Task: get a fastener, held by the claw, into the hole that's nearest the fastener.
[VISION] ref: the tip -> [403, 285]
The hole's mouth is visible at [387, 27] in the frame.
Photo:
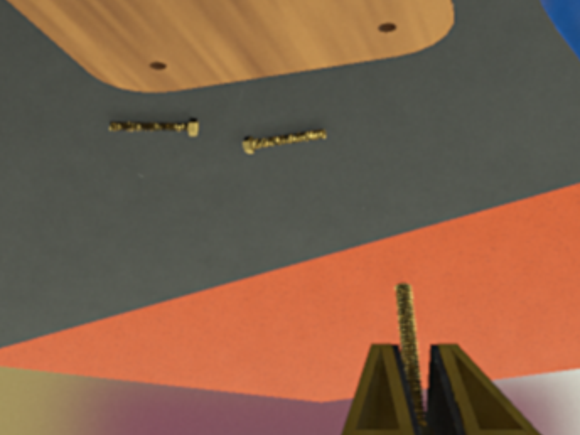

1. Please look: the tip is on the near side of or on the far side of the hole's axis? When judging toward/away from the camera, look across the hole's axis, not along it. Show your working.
Tip at [403, 285], hole at [387, 27]
Gap along the axis ≈ 47.5 mm
Pushed straight in, it lands at [382, 45]
Its miss has a component of 17.0 px to the far side
Scale that way ≈ 2.49 px/mm
Offset = 17.0 / 2.49 = 6.8 mm
Final answer: Far side

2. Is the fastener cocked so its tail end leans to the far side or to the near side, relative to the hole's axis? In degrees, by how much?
12 deg to the near side

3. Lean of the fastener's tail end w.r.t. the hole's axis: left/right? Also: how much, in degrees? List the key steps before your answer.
Tip at [403, 285]
20 mm back along its center line: [415, 407]
If it were straight, that would be at [413, 413]
The difference has a component of 2.2 px right
At about 6.41 px/mm, that's 2.2 / 6.41 = 0.3 mm
Its tail end leans asin(0.3 / 20) = 1° that way, so its tip points left
Final answer: 1 deg right
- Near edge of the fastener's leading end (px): [402, 282]
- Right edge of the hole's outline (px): [396, 26]
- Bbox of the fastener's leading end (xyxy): [394, 282, 411, 289]
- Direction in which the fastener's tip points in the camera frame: [0.02, -0.74, 0.68]
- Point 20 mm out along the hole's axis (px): [395, 122]
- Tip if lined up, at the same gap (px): [409, 275]
